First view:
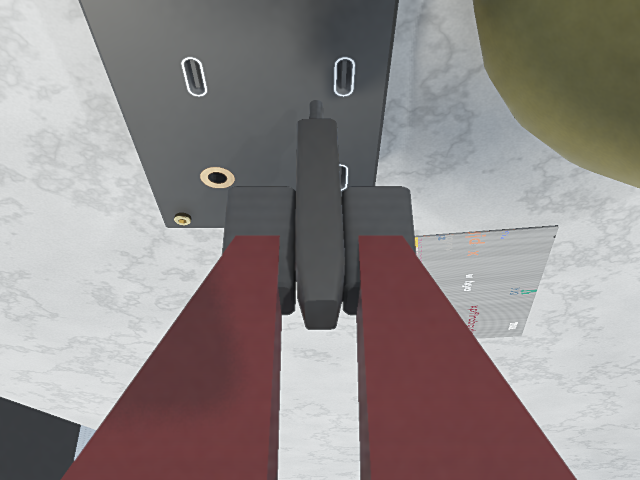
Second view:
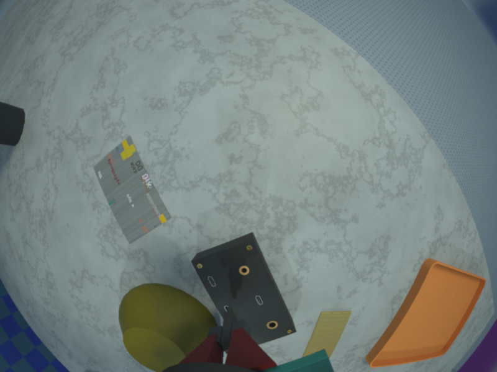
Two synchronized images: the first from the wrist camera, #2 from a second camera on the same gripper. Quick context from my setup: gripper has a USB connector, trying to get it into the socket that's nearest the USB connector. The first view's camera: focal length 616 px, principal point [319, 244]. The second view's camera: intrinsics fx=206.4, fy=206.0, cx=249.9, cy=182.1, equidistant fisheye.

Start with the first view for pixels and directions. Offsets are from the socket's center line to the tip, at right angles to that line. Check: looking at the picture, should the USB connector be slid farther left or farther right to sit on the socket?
Farther right
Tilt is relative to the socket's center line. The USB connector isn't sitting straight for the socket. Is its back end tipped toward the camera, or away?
Toward
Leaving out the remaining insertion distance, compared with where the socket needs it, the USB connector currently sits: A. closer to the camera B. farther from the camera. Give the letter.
B
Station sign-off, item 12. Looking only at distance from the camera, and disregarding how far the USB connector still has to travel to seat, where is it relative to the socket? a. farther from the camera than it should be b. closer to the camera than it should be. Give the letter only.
a
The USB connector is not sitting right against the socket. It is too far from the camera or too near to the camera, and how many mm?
Too far from the camera, by 3.5 mm.
